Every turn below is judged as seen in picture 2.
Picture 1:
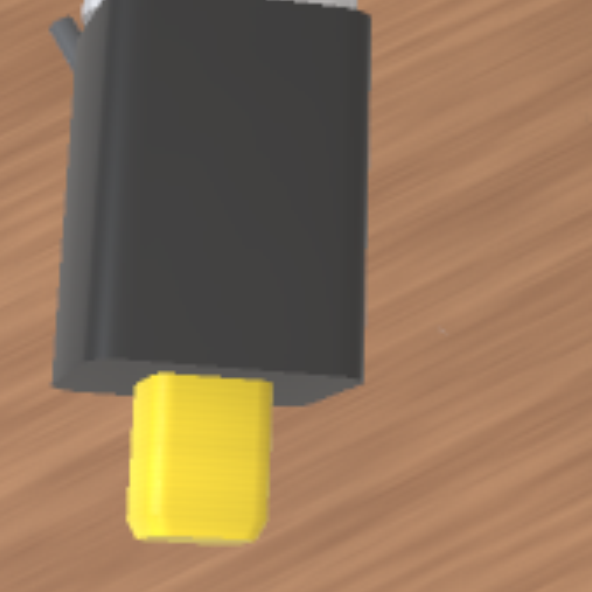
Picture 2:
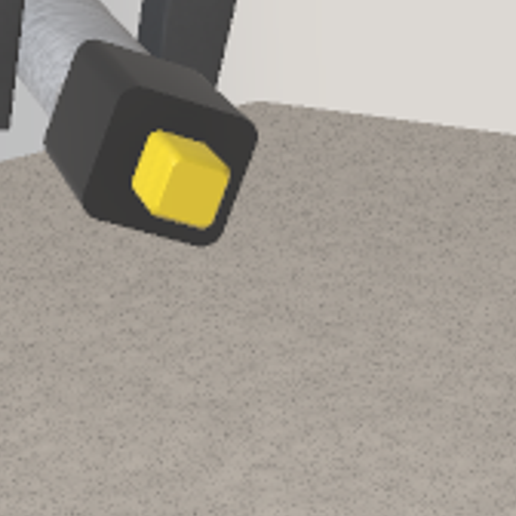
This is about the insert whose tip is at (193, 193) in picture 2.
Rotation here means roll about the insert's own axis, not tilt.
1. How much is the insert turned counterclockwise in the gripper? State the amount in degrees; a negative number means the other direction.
-13
